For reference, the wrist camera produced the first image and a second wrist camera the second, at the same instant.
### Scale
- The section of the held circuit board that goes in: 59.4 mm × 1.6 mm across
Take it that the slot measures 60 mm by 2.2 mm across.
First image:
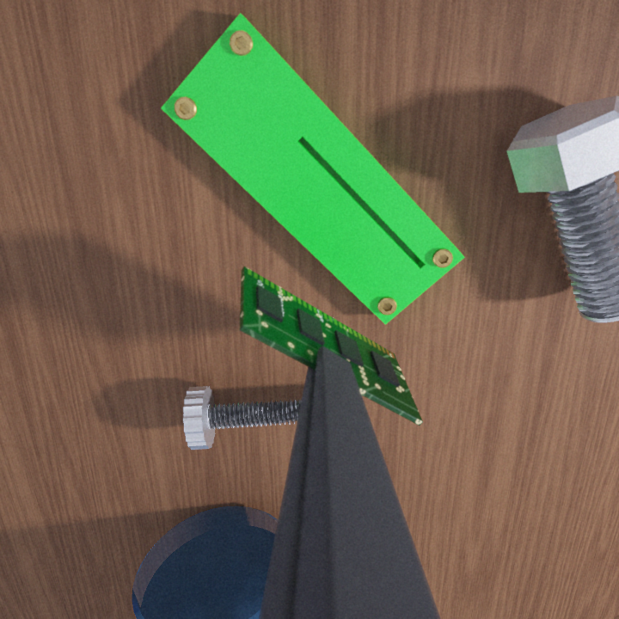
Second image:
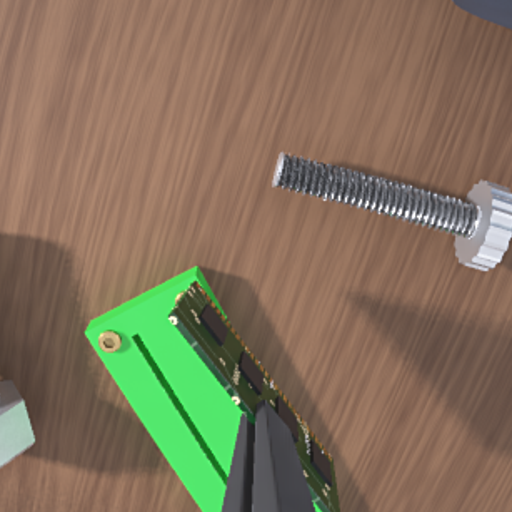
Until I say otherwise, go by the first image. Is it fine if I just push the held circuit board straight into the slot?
Not yet. Tilt the held circuit board's rear end 4 deg left and 7 deg towards the camera, pivoting on its leading end. Roll it 10 deg clockwise, as seen from its rear end. Move the held circuit board 19.6 mm right and 26.5 mm towards the camera. Then push it straight in.
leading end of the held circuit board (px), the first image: [322, 314]
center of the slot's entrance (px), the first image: [364, 206]
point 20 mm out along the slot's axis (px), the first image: [370, 221]
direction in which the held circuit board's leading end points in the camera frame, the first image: [-0.10, -0.49, 0.87]
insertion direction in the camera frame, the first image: [0.00, -0.41, 0.91]
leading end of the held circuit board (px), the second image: [264, 374]
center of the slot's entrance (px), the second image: [186, 418]
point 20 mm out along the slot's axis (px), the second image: [181, 454]
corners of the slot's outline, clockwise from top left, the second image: [132, 338], [138, 334], [235, 489], [229, 492]
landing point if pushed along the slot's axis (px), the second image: [262, 342]
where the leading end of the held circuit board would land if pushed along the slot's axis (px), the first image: [321, 290]
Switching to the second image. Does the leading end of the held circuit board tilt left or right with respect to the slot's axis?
right
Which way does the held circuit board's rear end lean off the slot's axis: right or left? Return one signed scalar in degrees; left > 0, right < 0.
+4
